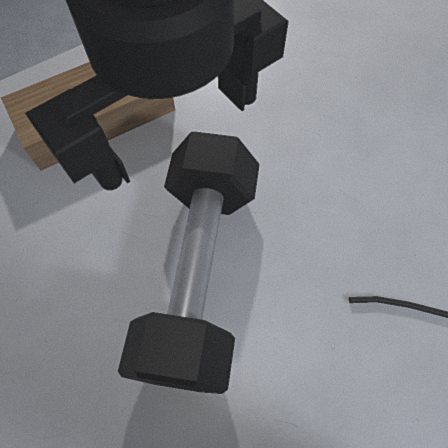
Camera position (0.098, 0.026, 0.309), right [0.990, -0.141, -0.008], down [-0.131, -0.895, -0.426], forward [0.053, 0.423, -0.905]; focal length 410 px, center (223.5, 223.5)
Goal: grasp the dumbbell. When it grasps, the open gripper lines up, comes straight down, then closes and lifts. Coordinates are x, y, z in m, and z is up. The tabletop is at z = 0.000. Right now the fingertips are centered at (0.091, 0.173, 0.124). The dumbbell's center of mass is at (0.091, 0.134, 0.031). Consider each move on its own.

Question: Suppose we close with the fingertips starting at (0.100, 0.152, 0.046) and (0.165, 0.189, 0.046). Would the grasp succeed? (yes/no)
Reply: no

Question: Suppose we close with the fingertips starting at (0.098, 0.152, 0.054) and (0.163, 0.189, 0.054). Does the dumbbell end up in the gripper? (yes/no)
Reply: no
